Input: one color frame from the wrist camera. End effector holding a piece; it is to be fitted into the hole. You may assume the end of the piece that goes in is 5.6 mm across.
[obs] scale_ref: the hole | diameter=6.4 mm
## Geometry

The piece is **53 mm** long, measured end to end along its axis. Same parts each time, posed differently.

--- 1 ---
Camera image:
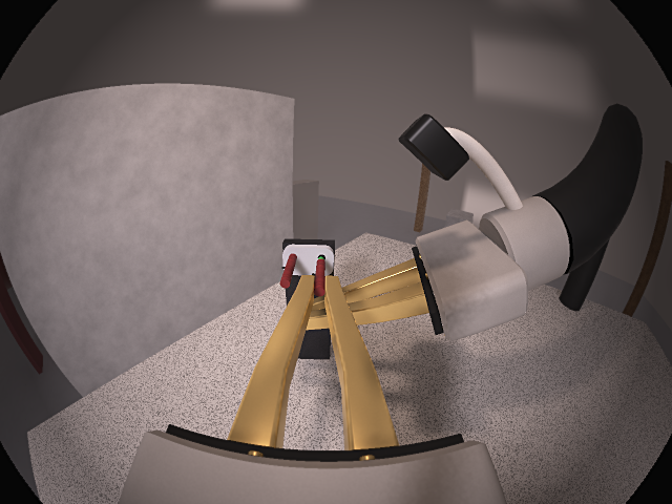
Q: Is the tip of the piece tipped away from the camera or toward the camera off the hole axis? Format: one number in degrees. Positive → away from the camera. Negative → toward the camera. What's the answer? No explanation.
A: 0
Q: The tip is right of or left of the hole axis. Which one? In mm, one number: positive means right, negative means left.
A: -0.4
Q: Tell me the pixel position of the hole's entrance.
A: [321, 257]
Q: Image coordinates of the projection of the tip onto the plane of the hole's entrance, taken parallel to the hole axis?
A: [321, 257]
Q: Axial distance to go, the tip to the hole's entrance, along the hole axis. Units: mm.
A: 3.5 mm

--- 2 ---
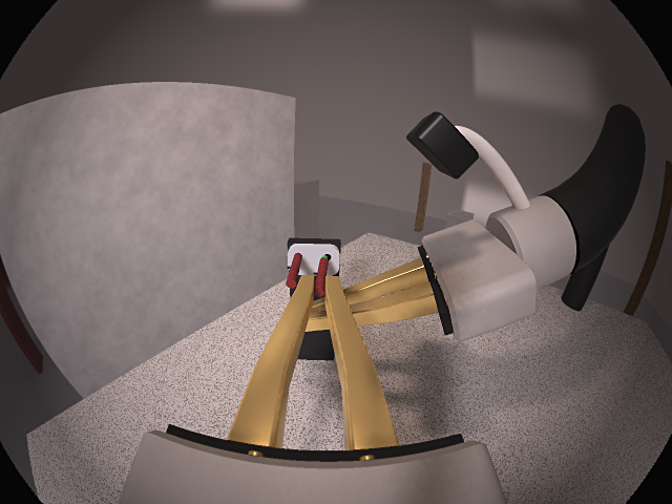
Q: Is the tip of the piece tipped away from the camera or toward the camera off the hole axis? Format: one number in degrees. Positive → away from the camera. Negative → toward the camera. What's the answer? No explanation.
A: -2
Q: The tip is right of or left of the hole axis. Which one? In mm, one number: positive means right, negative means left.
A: -2.4
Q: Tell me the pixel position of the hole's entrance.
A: [327, 257]
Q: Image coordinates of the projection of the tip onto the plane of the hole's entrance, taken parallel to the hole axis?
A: [324, 257]
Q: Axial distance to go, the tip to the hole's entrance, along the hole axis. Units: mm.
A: 0.4 mm

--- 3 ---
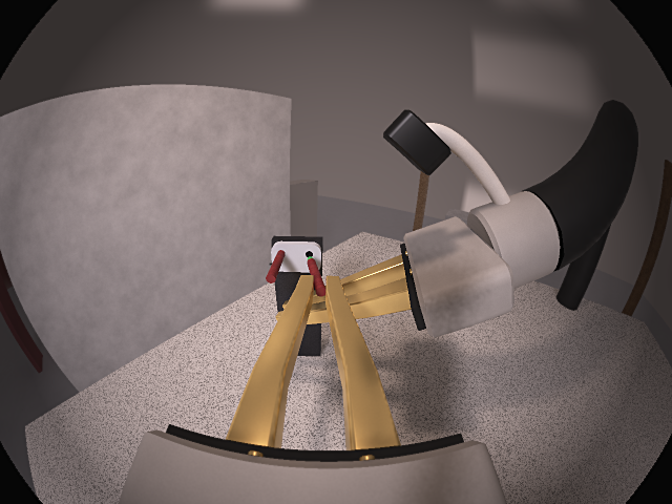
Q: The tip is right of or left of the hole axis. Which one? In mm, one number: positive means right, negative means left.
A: 1.6
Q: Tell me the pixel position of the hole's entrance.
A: [309, 254]
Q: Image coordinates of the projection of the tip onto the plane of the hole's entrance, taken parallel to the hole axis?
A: [310, 255]
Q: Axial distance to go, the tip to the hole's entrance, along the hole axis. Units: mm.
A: 8.2 mm

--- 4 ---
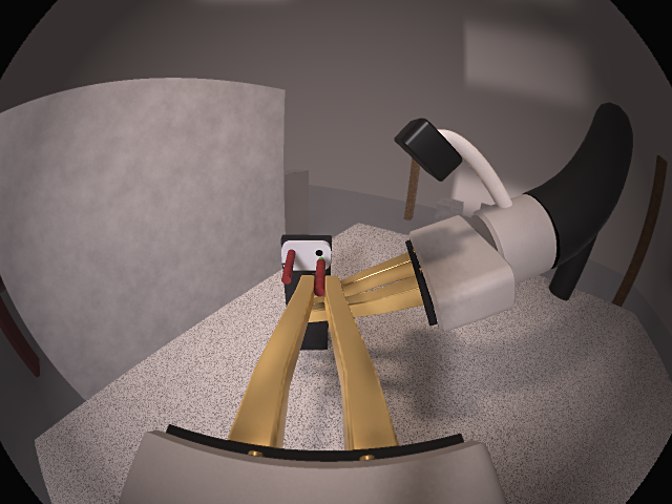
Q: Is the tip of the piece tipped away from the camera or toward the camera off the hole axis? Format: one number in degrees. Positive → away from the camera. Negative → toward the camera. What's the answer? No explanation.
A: 3
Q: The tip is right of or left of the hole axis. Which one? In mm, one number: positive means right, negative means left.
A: 1.6
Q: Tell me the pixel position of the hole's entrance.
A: [319, 253]
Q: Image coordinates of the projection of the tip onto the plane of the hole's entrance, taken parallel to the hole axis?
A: [320, 253]
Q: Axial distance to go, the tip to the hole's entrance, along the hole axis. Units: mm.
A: 12.6 mm
